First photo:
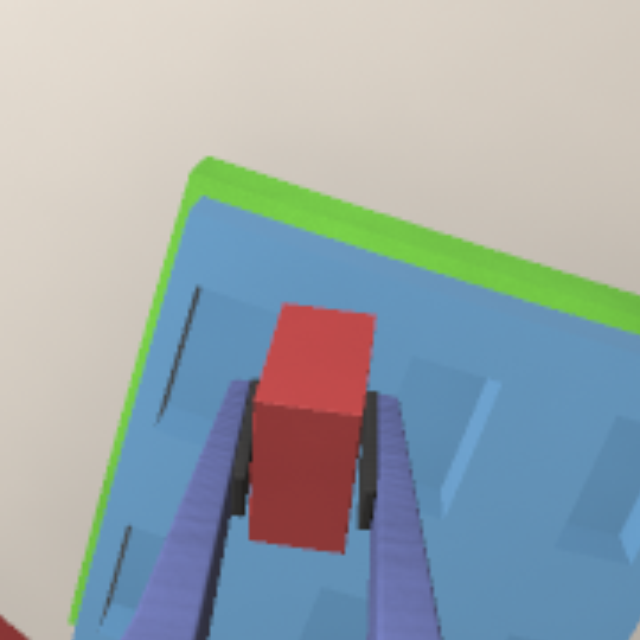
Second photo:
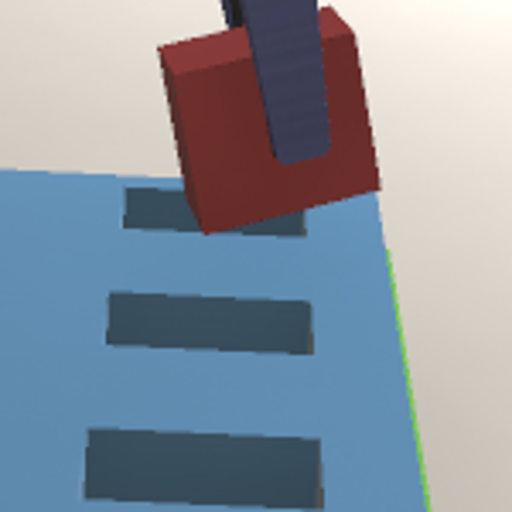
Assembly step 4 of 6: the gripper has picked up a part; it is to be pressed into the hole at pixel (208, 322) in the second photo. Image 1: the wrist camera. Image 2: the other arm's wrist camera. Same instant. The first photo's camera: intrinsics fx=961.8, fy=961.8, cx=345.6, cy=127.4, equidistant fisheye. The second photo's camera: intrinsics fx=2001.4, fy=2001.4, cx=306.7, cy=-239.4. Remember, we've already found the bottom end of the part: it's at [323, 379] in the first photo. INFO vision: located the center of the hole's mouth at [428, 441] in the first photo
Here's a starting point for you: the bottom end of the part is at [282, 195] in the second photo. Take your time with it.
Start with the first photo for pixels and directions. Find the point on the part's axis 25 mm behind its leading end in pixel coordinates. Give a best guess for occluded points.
[304, 470]
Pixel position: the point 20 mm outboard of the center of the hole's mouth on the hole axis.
[432, 491]
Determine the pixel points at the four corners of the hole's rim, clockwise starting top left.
[412, 355], [502, 382], [443, 519], [358, 495]
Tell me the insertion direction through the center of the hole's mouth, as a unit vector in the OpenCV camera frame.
[0.04, -0.15, 0.99]
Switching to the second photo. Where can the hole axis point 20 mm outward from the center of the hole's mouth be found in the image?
[216, 202]
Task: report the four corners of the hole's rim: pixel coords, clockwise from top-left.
[108, 291], [311, 301], [314, 355], [100, 344]
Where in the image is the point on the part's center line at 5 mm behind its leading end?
[277, 167]
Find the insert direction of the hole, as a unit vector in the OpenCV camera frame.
[-0.07, 0.98, 0.18]
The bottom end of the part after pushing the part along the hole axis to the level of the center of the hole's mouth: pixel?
[278, 259]
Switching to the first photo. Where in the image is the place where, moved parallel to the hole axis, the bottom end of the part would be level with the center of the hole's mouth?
[326, 355]
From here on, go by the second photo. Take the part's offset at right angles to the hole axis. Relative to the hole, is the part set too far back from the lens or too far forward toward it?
Too far back from the lens, 24.9 mm.
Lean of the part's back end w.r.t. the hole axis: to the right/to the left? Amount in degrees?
left, 13 degrees
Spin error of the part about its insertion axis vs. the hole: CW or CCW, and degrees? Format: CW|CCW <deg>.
CCW 12
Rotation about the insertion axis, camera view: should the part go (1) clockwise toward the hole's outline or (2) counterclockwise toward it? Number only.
1
